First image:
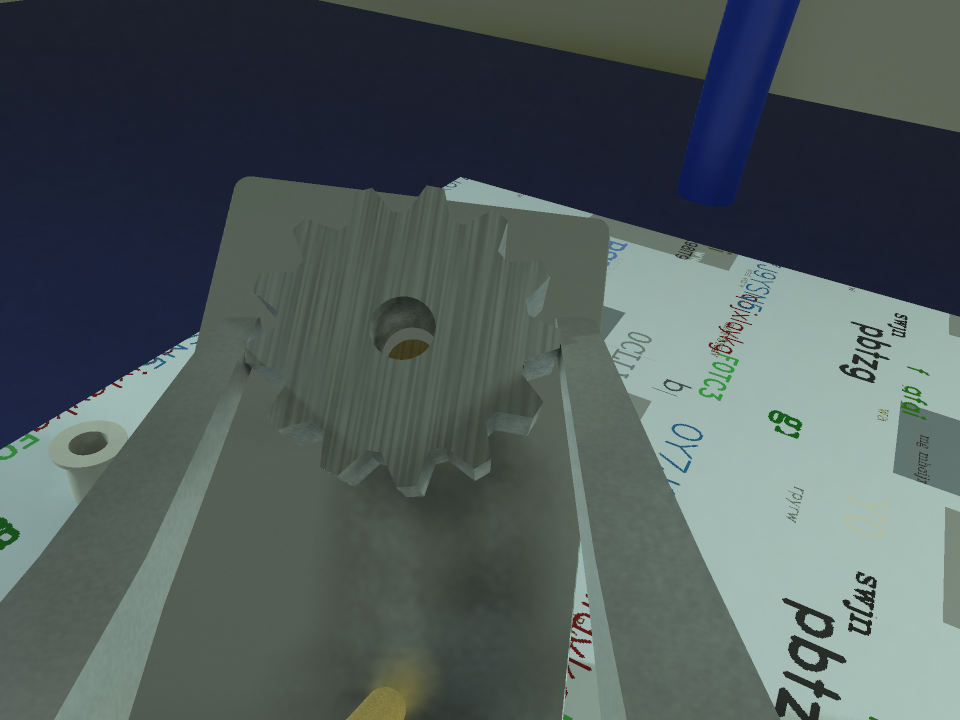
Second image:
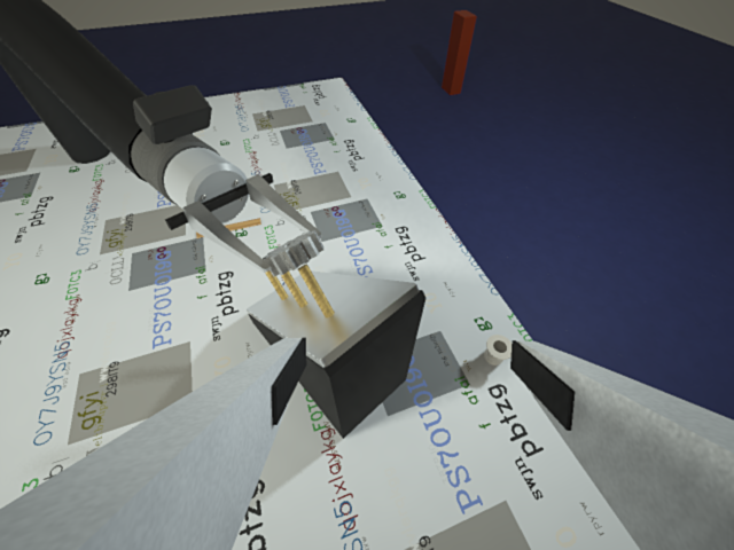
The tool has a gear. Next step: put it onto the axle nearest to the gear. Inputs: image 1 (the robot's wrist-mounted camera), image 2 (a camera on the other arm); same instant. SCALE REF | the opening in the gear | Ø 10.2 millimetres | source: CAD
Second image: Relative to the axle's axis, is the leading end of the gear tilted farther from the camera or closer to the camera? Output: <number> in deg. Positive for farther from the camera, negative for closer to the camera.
0

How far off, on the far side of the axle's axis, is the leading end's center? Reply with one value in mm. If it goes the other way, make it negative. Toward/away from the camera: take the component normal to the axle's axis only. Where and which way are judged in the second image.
0
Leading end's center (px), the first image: [411, 355]
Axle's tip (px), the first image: [412, 364]
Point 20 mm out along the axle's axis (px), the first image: [401, 330]
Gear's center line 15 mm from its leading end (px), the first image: [403, 329]
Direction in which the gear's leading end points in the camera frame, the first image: [0.00, 0.26, 0.97]
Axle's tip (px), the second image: [302, 266]
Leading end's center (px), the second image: [298, 261]
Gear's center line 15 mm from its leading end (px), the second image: [289, 245]
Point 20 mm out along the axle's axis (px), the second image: [290, 246]
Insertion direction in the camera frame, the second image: [0.43, 0.85, 0.29]
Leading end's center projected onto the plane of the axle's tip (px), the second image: [302, 267]
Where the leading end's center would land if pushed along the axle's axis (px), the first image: [414, 364]

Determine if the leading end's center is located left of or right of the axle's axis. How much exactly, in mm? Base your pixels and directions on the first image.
0 mm
